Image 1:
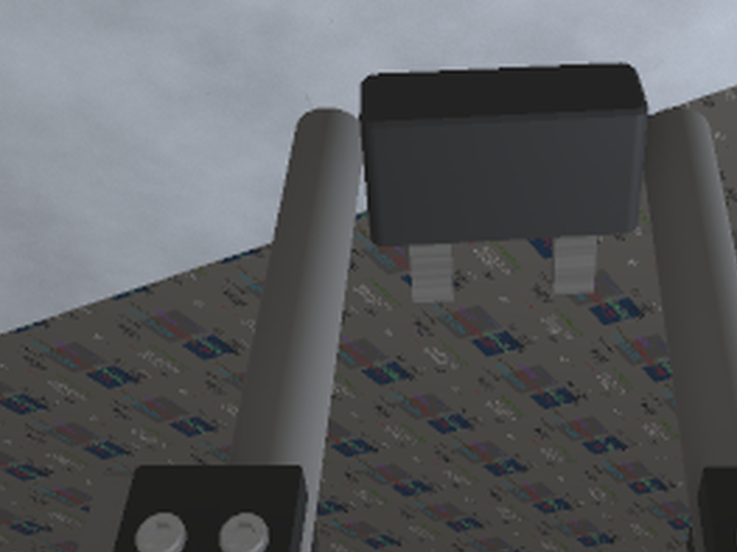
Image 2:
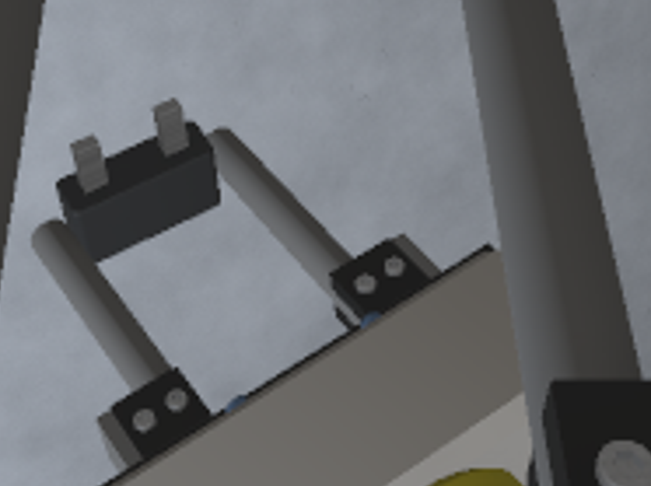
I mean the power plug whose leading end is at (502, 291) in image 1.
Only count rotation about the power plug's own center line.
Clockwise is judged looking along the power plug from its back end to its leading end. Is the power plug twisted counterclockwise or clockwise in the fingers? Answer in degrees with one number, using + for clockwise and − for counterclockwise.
-5
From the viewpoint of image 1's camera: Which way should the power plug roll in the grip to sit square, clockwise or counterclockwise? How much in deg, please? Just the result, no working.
5° clockwise
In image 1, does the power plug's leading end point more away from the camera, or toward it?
Away
